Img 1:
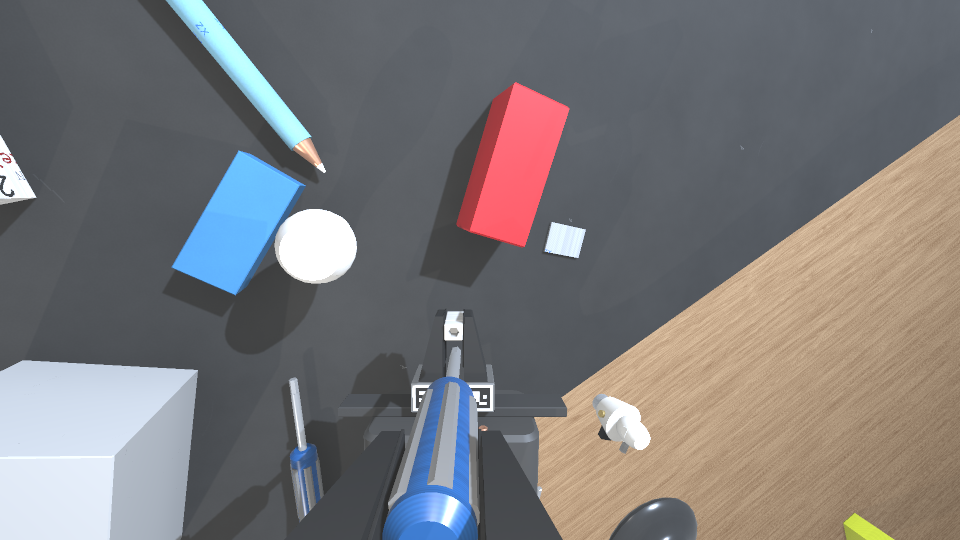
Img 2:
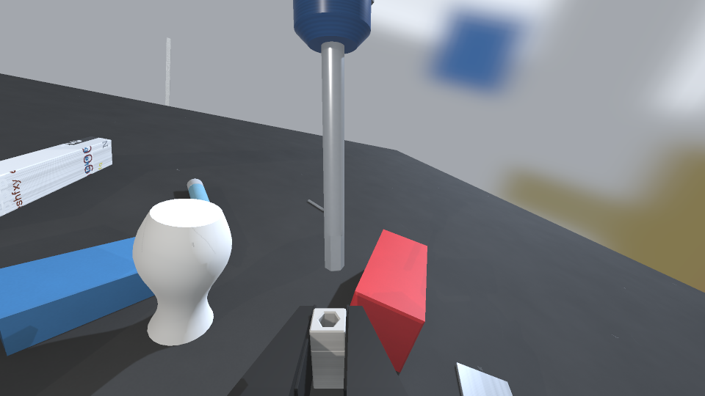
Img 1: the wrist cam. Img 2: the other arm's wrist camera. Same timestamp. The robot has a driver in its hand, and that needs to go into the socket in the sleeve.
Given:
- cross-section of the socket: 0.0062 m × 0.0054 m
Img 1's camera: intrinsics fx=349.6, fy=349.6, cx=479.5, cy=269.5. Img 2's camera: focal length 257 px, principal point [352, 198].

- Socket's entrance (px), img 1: [453, 332]
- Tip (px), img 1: [456, 351]
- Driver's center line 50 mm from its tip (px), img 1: [450, 391]
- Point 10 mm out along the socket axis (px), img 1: [452, 339]
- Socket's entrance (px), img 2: [328, 318]
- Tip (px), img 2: [334, 267]
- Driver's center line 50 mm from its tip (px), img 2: [333, 69]
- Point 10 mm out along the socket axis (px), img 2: [327, 291]
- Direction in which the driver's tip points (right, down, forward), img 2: [-0.01, 0.98, 0.19]
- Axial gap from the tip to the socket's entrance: 19.7 mm
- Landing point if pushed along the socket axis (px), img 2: [336, 324]
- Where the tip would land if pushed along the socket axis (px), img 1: [457, 336]
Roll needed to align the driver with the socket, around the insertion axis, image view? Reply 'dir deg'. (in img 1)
cw 12
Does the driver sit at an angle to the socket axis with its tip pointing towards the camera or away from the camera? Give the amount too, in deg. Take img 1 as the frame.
Away, 8°
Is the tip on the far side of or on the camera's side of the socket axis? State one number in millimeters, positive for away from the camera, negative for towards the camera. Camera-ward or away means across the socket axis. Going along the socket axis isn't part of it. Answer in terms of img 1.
1.8
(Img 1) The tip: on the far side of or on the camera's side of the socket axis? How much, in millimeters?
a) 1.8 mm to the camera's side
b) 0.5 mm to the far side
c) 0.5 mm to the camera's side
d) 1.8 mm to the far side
d
